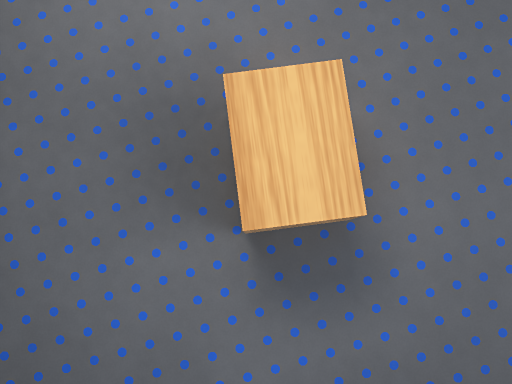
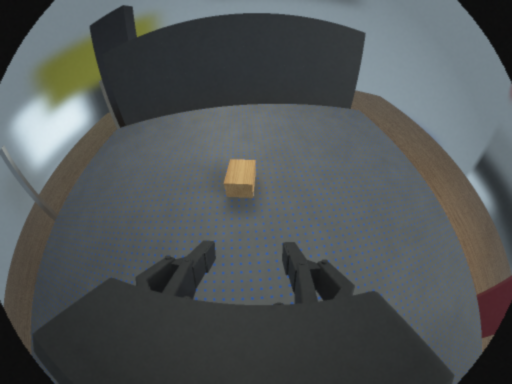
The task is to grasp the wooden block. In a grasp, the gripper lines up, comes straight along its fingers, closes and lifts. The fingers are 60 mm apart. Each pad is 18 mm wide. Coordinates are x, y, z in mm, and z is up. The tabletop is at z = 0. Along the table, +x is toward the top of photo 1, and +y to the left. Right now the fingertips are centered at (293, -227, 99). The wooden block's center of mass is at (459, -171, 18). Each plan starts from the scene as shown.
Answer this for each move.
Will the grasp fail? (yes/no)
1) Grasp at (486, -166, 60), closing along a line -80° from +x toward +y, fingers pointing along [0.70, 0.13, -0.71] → yes
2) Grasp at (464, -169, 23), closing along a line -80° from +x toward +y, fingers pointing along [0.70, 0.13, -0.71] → no
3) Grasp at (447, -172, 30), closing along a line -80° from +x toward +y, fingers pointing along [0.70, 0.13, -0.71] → no
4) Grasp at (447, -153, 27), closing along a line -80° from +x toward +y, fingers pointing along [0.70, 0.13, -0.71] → yes
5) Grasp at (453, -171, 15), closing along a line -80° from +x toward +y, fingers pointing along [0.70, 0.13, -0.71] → no
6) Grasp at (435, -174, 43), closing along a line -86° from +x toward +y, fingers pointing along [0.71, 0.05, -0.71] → yes
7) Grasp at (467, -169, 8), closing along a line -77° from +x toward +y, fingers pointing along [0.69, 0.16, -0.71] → no
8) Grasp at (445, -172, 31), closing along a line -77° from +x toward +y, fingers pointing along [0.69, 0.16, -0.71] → no
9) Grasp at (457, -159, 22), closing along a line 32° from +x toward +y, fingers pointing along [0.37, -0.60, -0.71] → yes
